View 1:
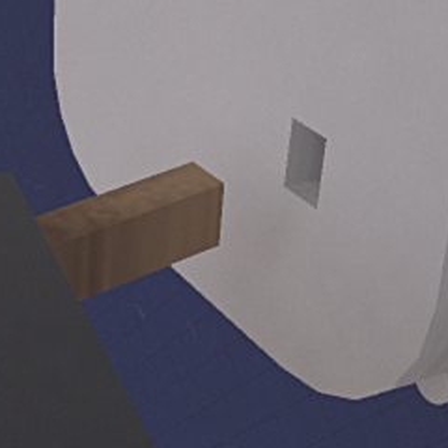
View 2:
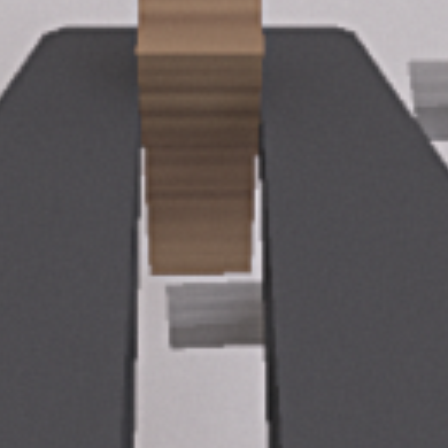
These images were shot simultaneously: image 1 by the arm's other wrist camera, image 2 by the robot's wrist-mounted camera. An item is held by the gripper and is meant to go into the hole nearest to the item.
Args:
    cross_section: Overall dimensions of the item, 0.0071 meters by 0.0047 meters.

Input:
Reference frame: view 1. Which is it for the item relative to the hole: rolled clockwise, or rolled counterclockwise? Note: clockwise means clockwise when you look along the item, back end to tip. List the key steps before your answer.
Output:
Across its tip, its midline runs from (203, 233) to (208, 172)
Matched to the hole, that would run from (205, 234) to (207, 171)
So it's rolled about 3° clockwise
Answer: clockwise
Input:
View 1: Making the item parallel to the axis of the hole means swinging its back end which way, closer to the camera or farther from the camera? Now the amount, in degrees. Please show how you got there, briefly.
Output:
If it were straight, the item would be seen about 58° from end-on
It's seen about 56° from end-on
Its back end leans 58 - 56 = 2° closer to the camera, so its tip points farther from the camera
Answer: farther, 2°
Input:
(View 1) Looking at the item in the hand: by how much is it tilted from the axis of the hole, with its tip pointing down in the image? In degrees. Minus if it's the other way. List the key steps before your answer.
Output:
Tip at (206, 203)
10 mm back along its center line: (122, 234)
If it were straight, that would be at (116, 221)
The difference has a component of 14.0 px down in the image
At about 10.83 px/mm, that's 14.0 / 10.83 = 1.3 mm
Its back end leans asin(1.3 / 10) = 7° that way, so its tip points up in the image
Answer: -7
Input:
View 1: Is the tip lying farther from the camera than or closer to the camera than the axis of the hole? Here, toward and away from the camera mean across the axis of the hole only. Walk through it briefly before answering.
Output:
View 1: tip at (206, 203), hole at (304, 163)
View 2: tip at (200, 243), hole at (219, 314)
Let g be the gap along the axis, d the offset away from view 1's camera, and s the offset downward in view 1
s ≈ 2.0 mm
In view 1 it looks 10.0 mm out along the axis: 0.81 g + 0.59 d - 0.01 s = 10.0
In view 2 it looks -2.3 mm across the axis (right is positive): -0.72 d - 0.69 s = -2.3
Solving: g = 11.4 mm, d = 1.3 mm
Answer: farther
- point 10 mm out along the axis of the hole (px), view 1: (221, 179)
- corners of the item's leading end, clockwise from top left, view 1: (192, 161), (224, 183), (219, 245), (188, 222)
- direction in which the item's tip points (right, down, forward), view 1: [0.86, -0.23, 0.45]
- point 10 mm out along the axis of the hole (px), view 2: (231, 252)
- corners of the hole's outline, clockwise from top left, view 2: (165, 284), (268, 280), (274, 344), (169, 349)
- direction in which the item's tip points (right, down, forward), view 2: [-0.08, 0.47, 0.88]
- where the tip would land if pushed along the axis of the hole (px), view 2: (188, 315)
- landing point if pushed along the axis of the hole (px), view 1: (301, 183)
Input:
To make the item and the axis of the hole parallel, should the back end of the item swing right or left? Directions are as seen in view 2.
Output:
right
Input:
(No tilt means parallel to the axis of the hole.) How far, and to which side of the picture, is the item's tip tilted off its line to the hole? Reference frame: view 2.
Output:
3° to the right
